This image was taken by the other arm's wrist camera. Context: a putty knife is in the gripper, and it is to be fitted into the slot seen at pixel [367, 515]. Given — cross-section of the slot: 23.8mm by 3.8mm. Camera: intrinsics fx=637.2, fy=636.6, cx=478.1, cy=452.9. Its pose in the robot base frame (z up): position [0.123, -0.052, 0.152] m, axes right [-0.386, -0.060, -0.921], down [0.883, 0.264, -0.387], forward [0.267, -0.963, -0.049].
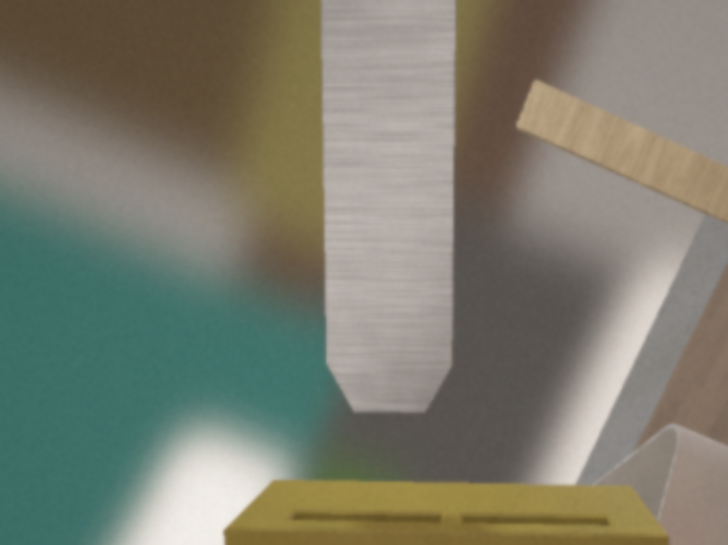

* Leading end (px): (389, 411)
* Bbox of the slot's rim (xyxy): [289, 510, 441, 521]
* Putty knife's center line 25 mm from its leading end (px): (389, 260)
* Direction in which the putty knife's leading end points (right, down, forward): [-0.02, 0.99, 0.13]
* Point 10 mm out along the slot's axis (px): (365, 456)
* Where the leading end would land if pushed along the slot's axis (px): (391, 494)
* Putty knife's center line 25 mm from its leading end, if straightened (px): (386, 258)

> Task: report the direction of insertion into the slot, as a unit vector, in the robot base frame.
[0.93, 0.00, -0.37]

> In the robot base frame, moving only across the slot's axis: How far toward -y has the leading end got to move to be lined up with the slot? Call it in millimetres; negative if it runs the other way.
-10.6

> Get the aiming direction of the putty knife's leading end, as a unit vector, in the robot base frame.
[0.92, 0.14, -0.38]

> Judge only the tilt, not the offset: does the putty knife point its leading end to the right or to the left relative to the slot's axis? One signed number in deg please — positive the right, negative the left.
-1

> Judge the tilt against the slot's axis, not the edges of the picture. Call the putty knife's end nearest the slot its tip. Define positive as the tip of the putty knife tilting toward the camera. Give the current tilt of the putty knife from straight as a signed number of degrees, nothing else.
8

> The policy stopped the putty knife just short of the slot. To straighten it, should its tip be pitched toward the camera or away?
Its tip should be pitched away from the camera.

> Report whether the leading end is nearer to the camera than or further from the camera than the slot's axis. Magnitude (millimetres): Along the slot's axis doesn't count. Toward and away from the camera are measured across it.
Further, 10.0 mm

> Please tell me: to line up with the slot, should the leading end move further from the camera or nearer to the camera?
Nearer

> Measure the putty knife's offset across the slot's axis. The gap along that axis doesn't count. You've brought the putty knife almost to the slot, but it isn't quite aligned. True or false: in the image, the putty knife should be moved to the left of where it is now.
True

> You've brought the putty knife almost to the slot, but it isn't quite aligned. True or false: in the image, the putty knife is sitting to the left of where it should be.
False
